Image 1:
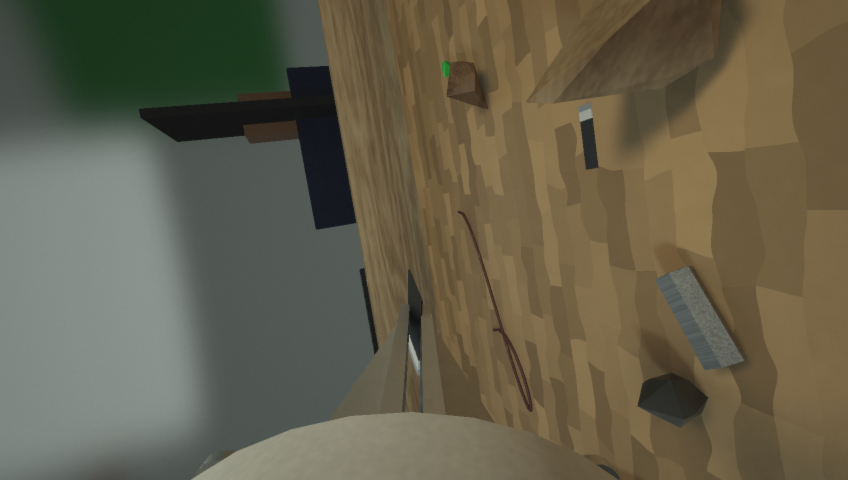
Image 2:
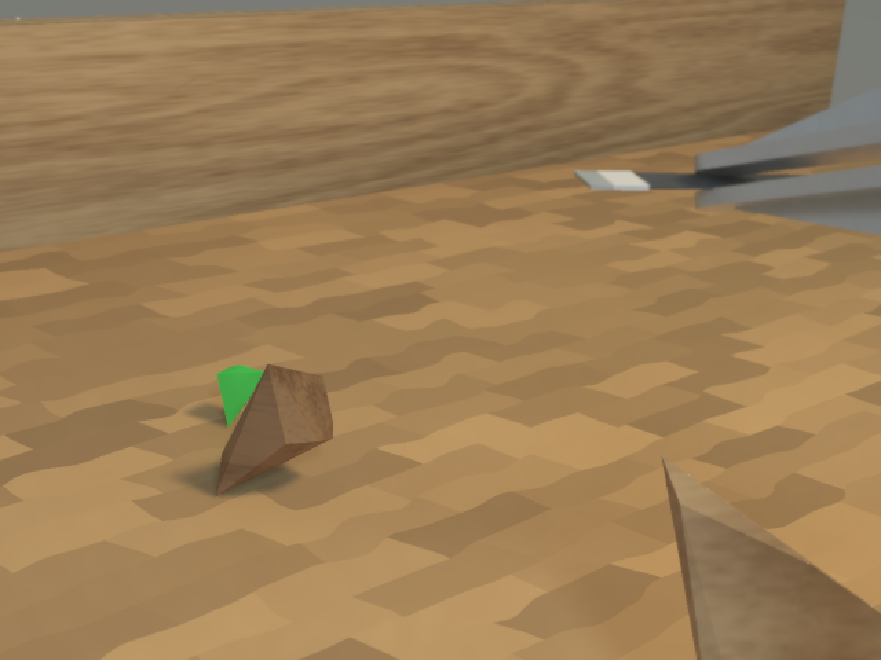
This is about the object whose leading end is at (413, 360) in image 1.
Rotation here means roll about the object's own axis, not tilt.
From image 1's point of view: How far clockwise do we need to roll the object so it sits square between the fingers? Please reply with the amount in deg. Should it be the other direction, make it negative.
19
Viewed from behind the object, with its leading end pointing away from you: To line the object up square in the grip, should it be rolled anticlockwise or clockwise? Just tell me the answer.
Clockwise
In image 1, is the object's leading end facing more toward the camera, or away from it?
Away
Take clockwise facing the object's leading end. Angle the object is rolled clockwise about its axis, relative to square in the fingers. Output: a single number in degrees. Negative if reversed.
19
